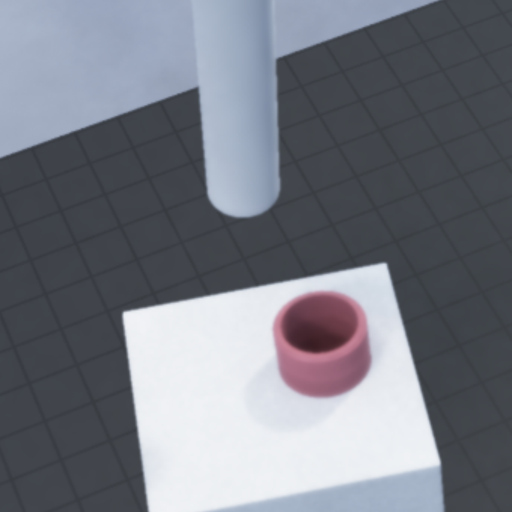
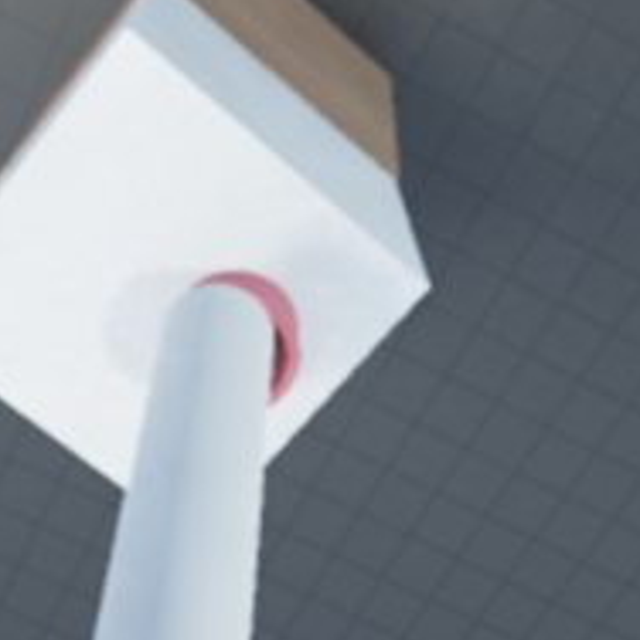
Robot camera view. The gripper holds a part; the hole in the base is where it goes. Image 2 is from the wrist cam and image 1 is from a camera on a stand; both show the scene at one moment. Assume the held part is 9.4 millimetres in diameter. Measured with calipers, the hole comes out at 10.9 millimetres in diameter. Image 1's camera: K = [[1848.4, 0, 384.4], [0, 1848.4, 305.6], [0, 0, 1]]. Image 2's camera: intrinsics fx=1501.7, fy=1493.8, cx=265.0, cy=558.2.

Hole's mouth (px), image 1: (319, 323)
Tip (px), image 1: (243, 188)
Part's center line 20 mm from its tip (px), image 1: (237, 88)
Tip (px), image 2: (216, 335)
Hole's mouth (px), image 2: (234, 357)
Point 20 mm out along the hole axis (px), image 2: (230, 434)
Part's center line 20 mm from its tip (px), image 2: (198, 463)
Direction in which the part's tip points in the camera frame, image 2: [0.04, -0.59, 0.81]
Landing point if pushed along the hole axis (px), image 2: (223, 262)
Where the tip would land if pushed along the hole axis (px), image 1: (262, 298)
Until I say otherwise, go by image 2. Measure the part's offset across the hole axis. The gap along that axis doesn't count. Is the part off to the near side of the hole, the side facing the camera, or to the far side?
near
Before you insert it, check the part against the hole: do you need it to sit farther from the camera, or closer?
Farther
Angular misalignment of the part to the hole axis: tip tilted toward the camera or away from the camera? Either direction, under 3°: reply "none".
Toward
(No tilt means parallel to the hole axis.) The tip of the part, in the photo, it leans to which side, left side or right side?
right
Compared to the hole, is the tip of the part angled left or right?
Right.
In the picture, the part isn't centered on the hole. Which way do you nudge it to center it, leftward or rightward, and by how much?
Rightward, 1.7 mm
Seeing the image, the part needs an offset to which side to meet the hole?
The right
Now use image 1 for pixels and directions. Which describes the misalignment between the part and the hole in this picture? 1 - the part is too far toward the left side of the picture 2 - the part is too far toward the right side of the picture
1
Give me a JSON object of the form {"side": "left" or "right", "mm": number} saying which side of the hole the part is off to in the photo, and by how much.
{"side": "left", "mm": 7.3}
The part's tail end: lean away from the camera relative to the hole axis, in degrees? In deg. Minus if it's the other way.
-8
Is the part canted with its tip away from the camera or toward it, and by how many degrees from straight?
Tip away from the camera, 8°
